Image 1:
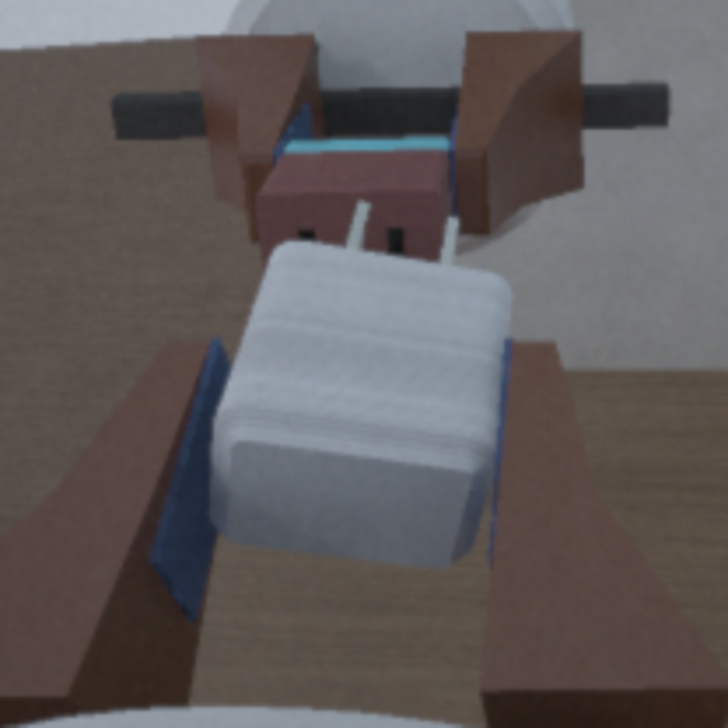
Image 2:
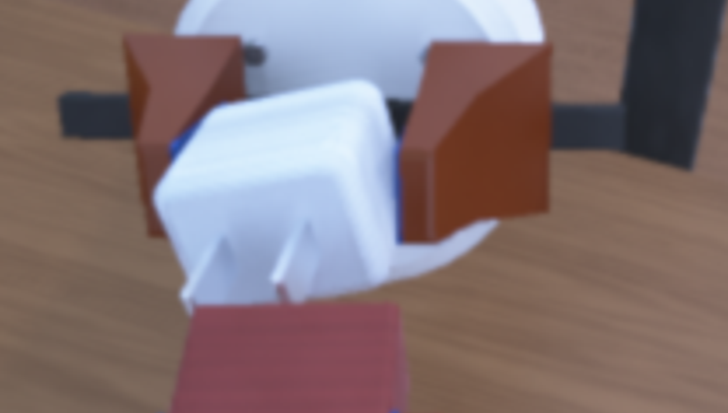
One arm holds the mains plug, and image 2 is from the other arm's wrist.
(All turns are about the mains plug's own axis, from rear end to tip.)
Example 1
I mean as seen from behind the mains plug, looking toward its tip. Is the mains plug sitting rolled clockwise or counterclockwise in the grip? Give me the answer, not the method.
Clockwise

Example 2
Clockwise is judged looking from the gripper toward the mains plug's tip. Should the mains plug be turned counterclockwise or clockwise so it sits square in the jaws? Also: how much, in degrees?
Counterclockwise, 13°
